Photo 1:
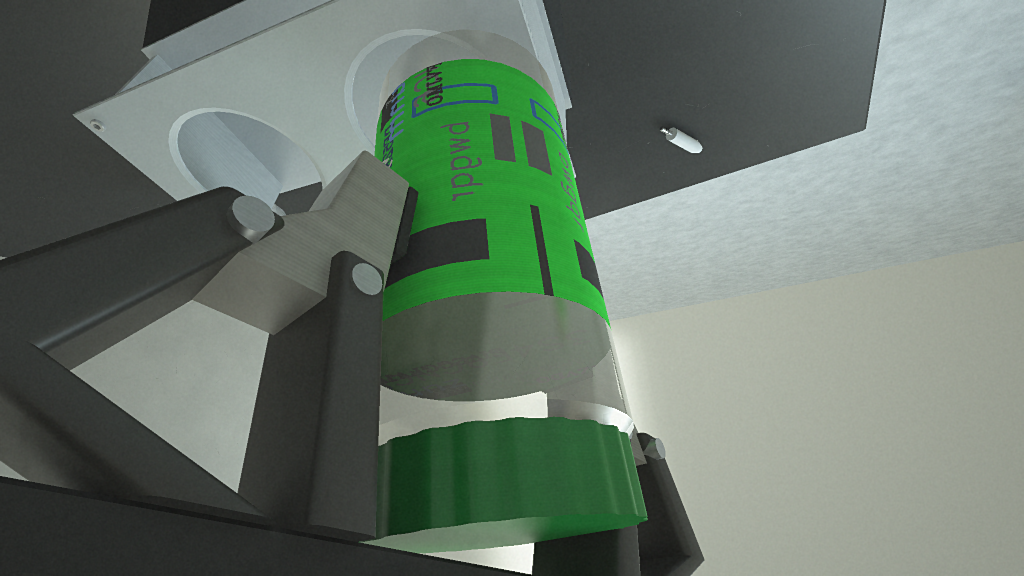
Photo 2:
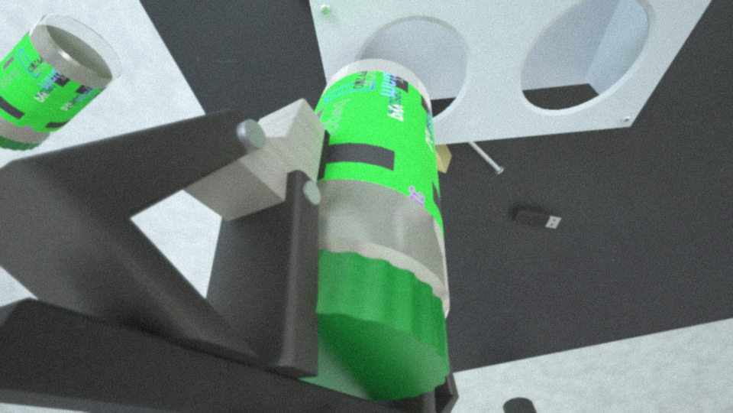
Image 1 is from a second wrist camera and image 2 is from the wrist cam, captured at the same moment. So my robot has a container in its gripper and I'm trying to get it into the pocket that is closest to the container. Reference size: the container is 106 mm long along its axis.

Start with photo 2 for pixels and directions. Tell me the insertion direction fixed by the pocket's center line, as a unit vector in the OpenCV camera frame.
[-0.02, -0.77, 0.64]

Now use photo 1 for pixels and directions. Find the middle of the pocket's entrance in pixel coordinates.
[430, 117]

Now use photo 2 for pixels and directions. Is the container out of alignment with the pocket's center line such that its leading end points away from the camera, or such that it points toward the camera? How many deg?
7.3° away

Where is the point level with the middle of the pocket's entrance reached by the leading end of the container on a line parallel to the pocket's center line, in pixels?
[374, 96]

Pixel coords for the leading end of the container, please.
[375, 113]

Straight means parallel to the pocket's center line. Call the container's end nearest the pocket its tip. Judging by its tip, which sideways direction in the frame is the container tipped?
Right

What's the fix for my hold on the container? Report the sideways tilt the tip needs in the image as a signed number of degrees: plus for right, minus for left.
-5.8°

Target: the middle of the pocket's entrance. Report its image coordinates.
[411, 81]

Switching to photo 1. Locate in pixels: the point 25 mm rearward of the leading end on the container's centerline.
[473, 174]

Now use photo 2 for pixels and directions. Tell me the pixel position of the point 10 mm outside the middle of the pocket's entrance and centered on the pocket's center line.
[413, 93]

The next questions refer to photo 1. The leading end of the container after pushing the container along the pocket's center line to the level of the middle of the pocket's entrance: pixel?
[473, 85]

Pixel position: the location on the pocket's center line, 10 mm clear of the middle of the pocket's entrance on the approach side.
[426, 136]

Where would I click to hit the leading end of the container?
[468, 112]

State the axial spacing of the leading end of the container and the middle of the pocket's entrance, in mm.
14.2

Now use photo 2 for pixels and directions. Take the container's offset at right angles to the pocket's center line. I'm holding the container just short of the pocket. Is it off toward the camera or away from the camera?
It's off away from the camera.

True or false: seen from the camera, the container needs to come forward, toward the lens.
True
